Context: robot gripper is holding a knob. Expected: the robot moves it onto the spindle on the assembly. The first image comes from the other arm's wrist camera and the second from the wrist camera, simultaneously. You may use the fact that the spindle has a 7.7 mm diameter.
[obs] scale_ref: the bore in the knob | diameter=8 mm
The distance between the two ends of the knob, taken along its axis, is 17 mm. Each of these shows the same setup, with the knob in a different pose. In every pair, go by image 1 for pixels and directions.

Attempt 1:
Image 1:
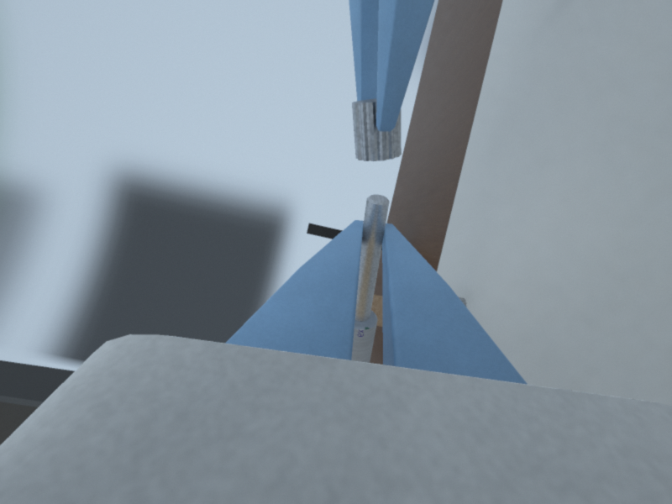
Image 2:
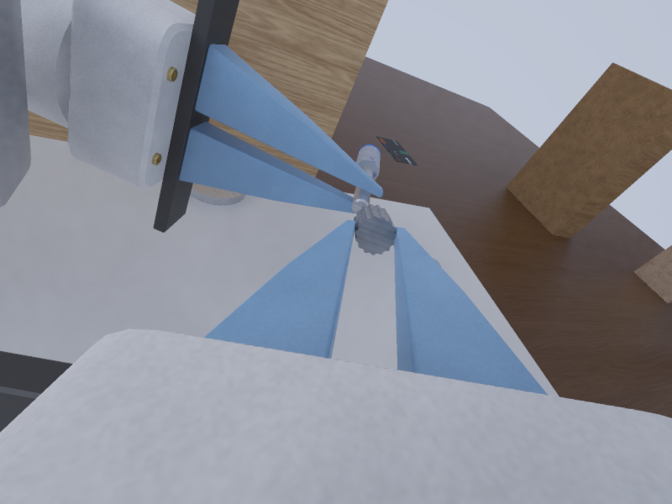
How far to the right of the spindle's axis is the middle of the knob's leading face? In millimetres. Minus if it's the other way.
-2.0
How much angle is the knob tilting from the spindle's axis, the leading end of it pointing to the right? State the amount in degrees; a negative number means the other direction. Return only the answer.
+11
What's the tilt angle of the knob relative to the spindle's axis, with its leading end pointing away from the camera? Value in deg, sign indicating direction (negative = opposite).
-3
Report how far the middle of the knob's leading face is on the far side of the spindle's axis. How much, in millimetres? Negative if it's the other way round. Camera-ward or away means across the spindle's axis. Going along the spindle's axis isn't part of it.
+5.2
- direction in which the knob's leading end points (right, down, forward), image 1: [0.10, 0.88, 0.46]

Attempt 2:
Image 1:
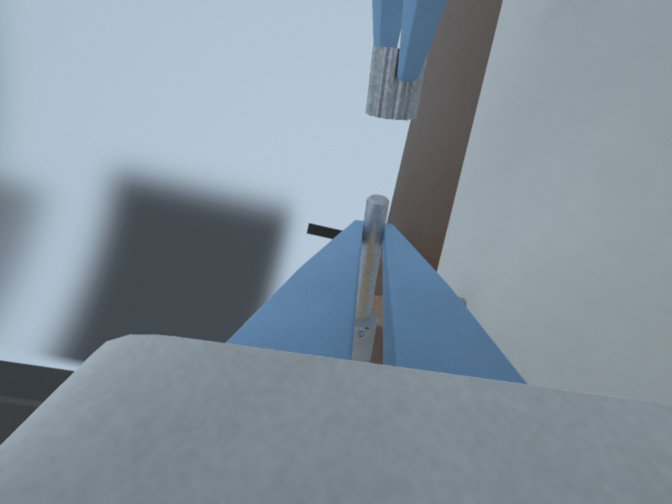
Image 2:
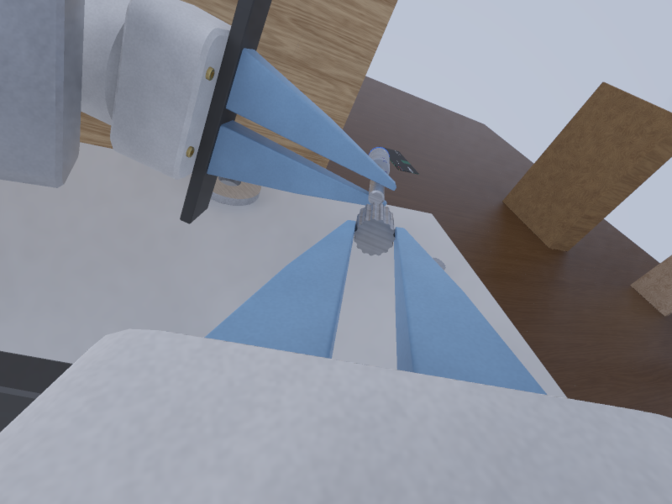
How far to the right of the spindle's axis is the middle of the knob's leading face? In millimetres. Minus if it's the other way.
-0.1
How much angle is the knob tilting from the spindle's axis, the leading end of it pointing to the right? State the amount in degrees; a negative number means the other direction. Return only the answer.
0
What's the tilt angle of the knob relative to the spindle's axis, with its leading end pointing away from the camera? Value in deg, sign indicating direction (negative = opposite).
0
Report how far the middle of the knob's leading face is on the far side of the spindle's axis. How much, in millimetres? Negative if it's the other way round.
+0.1
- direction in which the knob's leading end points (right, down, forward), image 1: [-0.08, 0.85, 0.52]

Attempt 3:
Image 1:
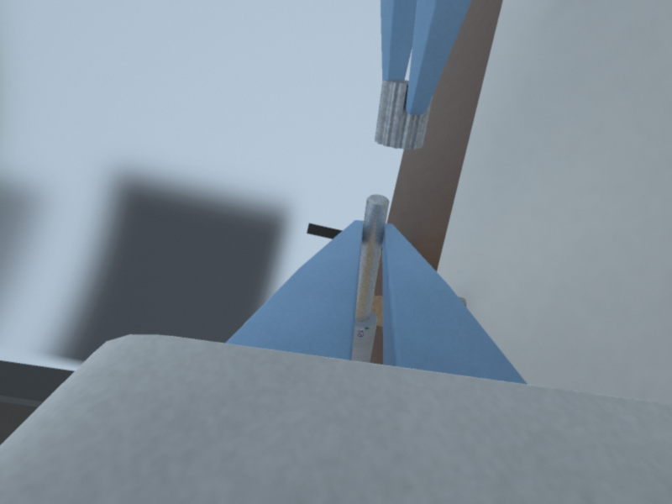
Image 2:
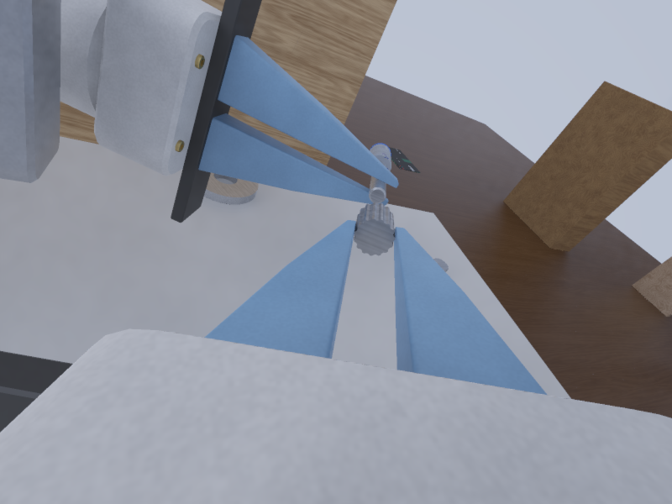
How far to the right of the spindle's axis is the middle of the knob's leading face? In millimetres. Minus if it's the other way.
+3.6
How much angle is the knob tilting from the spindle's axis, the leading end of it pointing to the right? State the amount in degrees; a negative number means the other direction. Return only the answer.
0
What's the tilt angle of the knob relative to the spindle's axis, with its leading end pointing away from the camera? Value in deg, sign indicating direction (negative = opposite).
0
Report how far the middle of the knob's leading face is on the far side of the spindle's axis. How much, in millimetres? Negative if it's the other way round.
+1.7
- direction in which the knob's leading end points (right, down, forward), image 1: [-0.08, 0.85, 0.52]
